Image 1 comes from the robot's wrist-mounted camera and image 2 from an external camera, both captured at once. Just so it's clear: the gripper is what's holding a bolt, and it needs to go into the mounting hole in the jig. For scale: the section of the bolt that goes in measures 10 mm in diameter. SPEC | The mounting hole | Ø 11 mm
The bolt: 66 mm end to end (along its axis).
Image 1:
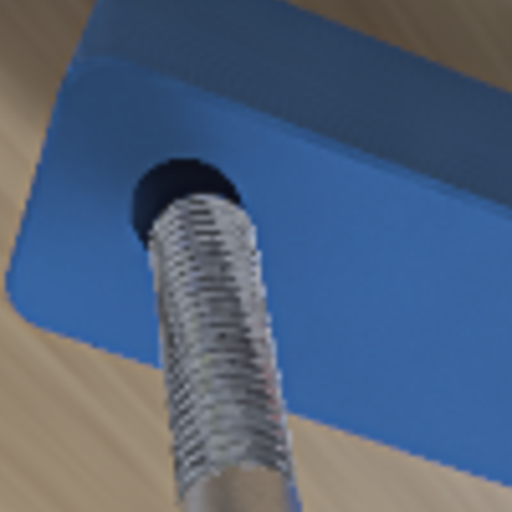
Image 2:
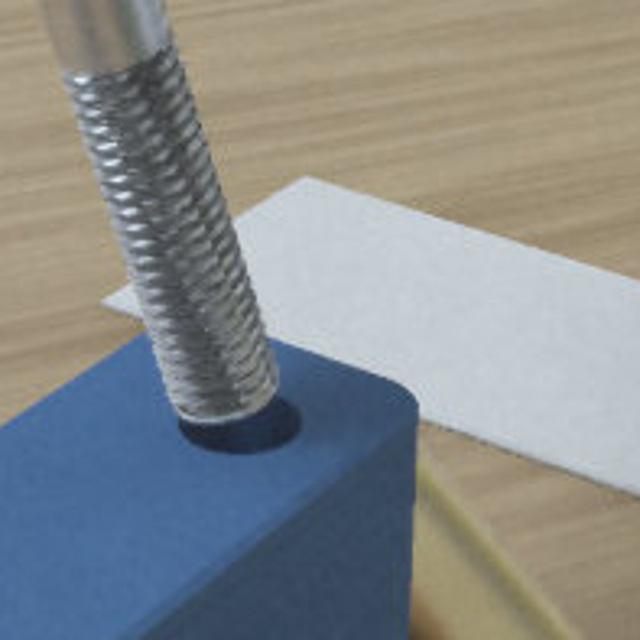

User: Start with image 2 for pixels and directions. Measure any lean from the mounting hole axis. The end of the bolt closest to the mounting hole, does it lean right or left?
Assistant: It leans right.
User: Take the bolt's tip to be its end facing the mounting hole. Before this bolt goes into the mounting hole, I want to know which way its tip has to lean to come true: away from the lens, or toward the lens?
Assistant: Toward the lens
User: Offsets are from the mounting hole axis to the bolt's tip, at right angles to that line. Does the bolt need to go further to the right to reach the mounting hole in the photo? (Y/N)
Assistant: Y
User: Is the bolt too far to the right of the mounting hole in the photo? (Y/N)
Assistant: N
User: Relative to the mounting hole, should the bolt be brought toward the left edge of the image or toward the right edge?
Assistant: It should be brought toward the right edge.
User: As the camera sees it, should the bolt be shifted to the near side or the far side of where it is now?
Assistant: the far side
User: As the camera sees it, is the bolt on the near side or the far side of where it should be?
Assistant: the near side
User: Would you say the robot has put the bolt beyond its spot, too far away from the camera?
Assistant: No
